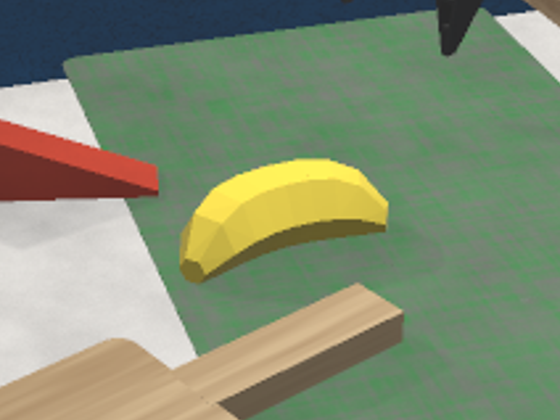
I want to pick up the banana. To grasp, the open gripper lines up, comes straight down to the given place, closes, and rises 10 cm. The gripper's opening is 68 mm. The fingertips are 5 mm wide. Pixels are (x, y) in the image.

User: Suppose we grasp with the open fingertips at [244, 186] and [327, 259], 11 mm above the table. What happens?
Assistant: It's held firmly, and lifts cleanly.
